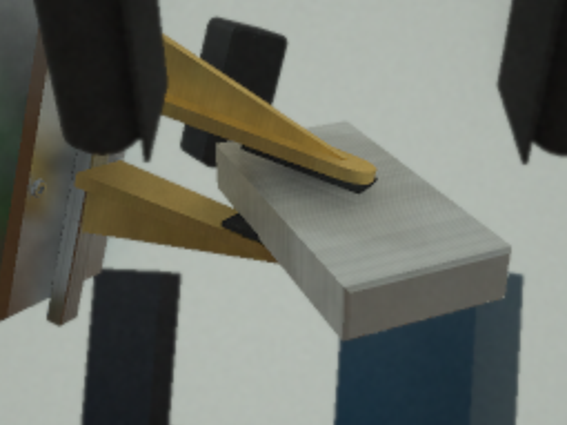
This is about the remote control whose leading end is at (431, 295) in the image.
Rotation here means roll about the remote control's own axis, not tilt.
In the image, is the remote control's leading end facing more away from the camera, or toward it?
Toward

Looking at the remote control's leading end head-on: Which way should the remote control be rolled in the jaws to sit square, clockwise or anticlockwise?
Clockwise

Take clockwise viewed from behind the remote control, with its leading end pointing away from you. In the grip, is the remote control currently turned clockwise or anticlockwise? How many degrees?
17° clockwise

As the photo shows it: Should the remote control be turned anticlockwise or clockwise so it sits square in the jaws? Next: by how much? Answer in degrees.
17° clockwise

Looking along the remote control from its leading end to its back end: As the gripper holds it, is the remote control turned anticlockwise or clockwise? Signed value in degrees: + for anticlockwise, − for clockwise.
17
